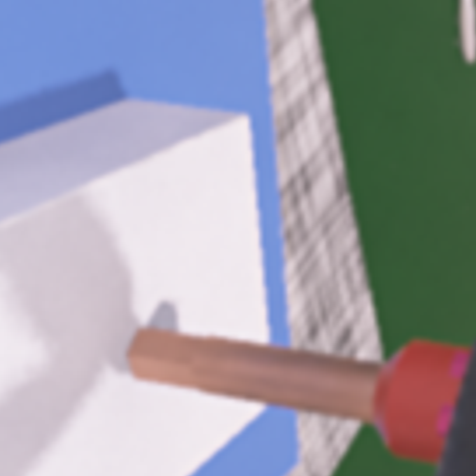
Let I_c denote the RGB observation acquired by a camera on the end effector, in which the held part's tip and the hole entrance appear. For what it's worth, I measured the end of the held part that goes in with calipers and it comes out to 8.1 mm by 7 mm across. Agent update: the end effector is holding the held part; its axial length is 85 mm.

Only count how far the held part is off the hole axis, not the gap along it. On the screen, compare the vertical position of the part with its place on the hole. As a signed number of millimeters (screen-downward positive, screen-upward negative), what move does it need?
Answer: -3.9 mm
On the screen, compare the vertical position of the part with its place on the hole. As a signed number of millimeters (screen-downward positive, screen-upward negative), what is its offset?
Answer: +3.9 mm
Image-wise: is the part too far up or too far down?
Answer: Too far down
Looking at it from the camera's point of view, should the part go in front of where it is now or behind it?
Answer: behind
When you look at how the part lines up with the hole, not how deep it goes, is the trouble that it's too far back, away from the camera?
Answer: No
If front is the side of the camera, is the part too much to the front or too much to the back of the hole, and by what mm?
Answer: Too much to the front, 7.0 mm.
